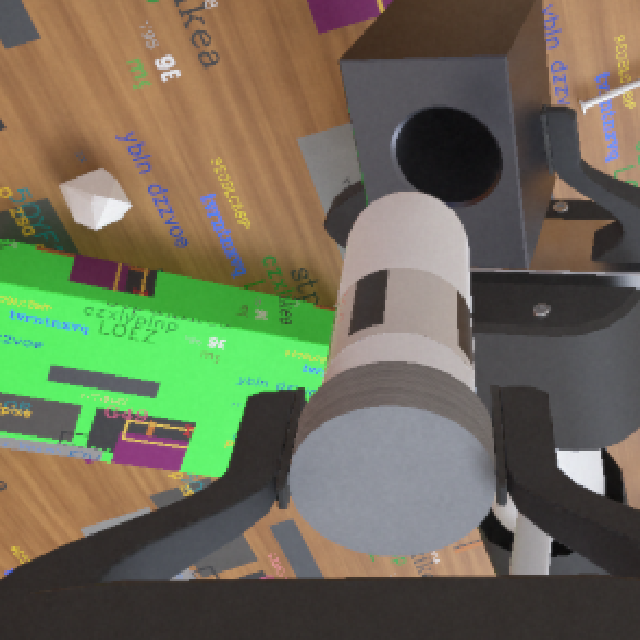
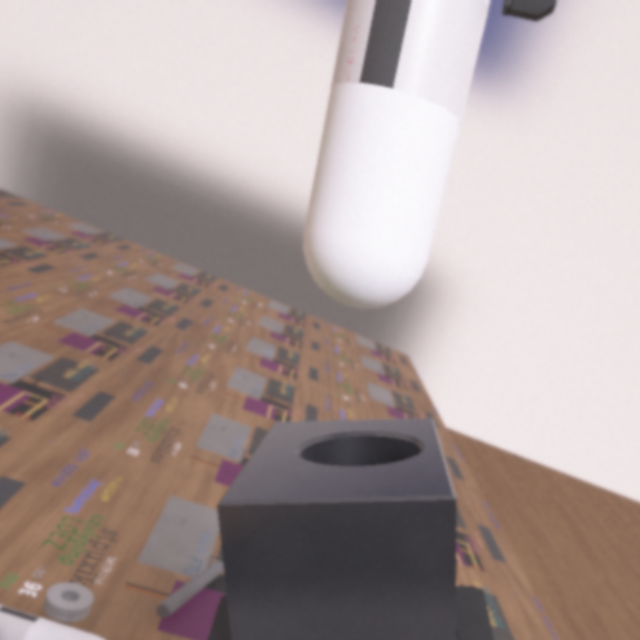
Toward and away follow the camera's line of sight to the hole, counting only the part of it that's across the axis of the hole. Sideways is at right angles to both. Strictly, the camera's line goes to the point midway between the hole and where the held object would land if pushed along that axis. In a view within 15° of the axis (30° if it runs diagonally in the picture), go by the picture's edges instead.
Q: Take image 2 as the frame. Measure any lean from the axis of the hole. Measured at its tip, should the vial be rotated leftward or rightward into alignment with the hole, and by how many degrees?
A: Rightward, 14.7°
